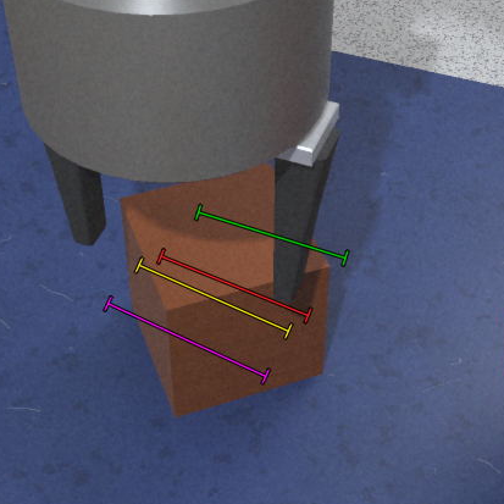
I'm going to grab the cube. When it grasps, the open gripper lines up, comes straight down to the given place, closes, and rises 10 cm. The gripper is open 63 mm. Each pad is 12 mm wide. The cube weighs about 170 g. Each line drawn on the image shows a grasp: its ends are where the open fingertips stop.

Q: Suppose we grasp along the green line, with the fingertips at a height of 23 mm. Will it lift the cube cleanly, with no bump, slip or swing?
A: No
